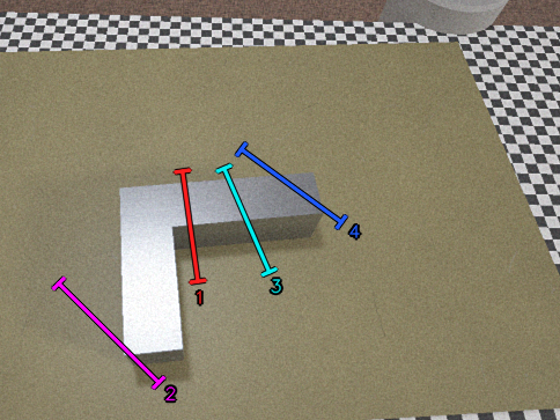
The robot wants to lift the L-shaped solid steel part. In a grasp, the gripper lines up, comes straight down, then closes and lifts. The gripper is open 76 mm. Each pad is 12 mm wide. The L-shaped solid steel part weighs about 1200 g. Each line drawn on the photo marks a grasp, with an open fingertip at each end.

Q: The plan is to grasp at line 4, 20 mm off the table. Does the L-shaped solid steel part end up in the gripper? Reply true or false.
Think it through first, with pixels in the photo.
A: Open fingertips: [241, 149] and [341, 222]
Way in: clear.
The fingers overlap it by 10 mm from their tips.
They meet a corner or a slope.
That's too steep for friction to hold.
Answer: false
